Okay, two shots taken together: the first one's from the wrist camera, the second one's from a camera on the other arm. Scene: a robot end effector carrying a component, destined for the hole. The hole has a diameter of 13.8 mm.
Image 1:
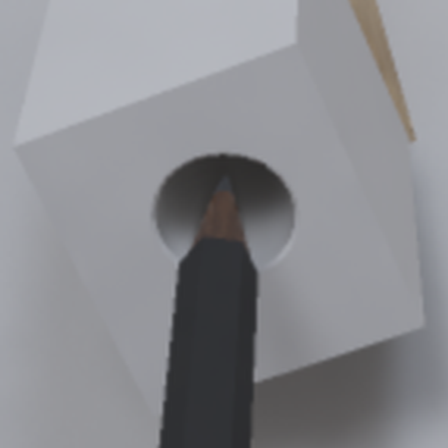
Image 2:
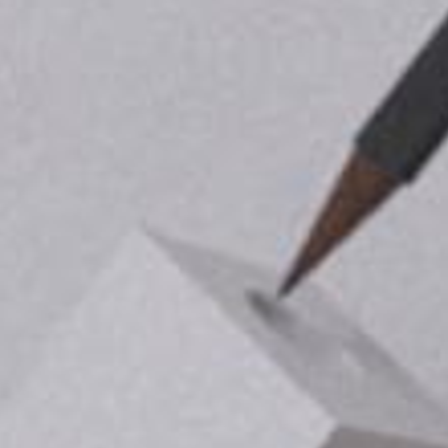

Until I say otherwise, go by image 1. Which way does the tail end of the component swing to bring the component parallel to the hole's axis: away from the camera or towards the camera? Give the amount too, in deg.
0 deg
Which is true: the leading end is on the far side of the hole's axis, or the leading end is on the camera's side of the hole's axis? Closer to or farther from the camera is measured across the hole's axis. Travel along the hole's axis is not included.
camera's side
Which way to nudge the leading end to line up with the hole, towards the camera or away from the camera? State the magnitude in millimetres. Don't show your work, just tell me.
away, 5.4 mm
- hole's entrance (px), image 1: (224, 217)
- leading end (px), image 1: (225, 179)
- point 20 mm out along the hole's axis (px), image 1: (217, 328)
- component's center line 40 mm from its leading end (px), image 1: (207, 420)
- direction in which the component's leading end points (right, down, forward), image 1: [0.06, -0.45, 0.89]
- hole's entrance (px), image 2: (305, 335)
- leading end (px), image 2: (278, 298)
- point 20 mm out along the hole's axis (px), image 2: (428, 175)
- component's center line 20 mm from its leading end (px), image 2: (403, 134)
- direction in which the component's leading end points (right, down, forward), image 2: [-0.60, 0.78, 0.18]
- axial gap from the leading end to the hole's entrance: 2.0 mm
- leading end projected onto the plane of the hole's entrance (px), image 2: (266, 314)
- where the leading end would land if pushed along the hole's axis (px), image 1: (225, 169)
